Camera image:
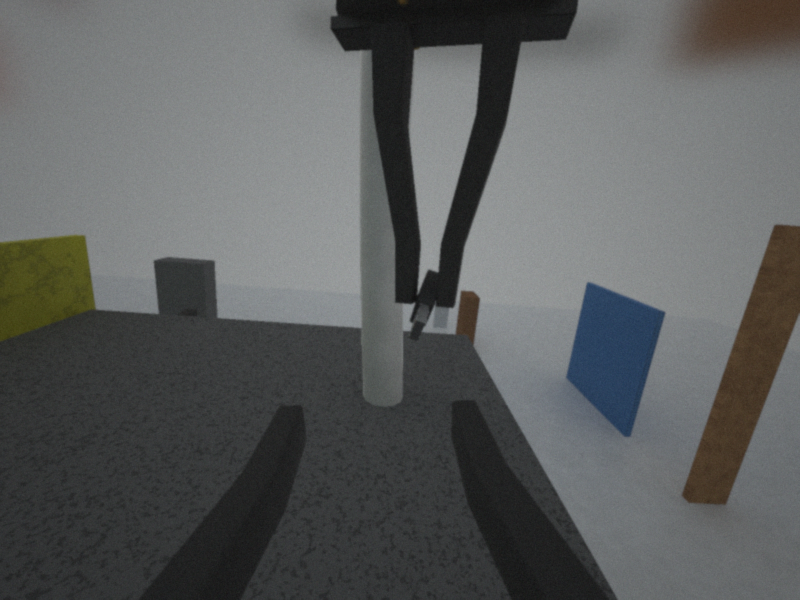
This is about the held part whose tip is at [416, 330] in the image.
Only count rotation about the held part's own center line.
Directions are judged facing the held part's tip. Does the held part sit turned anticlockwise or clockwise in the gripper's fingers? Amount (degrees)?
18 deg clockwise

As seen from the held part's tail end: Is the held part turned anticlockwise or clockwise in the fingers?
Anticlockwise

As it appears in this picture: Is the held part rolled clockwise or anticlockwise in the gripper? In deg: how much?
18 deg clockwise

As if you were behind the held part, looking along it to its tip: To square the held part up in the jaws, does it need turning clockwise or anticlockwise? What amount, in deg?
18 deg clockwise
